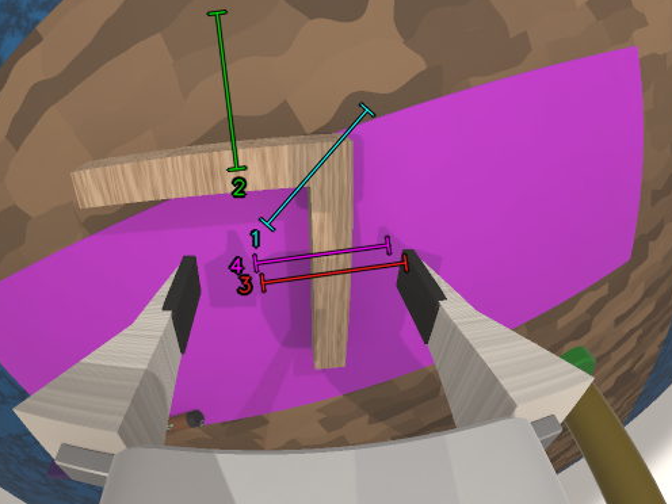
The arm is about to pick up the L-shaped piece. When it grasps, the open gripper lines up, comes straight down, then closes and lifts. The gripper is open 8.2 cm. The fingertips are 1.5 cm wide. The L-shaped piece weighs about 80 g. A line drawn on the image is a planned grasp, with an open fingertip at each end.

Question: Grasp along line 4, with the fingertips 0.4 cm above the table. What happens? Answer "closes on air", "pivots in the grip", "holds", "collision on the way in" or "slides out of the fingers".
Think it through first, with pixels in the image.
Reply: Open fingertips: (255, 263) and (388, 245)
Way in: clear.
The fingers overlap it by 1.8 cm from their tips.
Width at the pads: 2.2 cm
Once gripped, the pads press on it head-on.
Weight: about 80 g
Center of mass: (269, 226), 4.1 cm horizontally from the middle of where it's gripped
The pads can hold that.
Answer: holds
